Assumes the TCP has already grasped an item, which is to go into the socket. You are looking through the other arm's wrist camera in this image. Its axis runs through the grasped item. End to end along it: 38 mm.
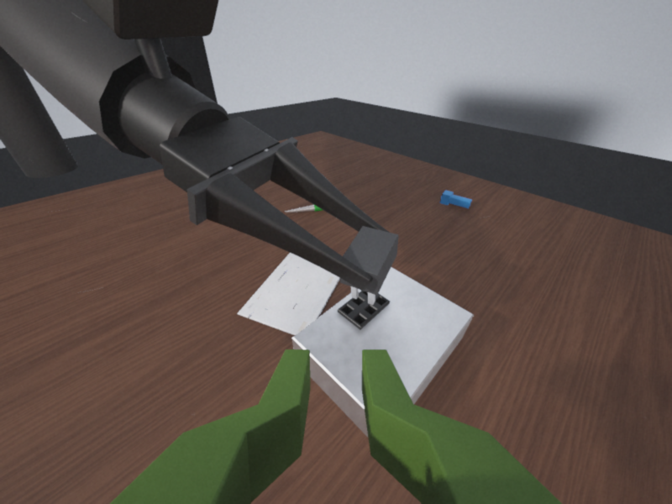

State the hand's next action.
Tilt the item's rear end 5° right and 7° to the far side, pivoting on its lower end. Twist it 17° clockwise, as seen from its rear end. Move the item 2.3 mm left and 3.6 mm to the near side. Then guide it straight in.
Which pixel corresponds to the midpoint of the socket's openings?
[364, 304]
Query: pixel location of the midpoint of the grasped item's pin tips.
[369, 286]
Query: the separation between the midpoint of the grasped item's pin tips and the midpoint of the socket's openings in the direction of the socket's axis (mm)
16.0 mm
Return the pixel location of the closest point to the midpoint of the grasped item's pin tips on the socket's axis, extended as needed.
[366, 289]
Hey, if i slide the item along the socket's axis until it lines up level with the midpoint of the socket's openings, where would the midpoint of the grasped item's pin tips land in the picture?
[367, 301]
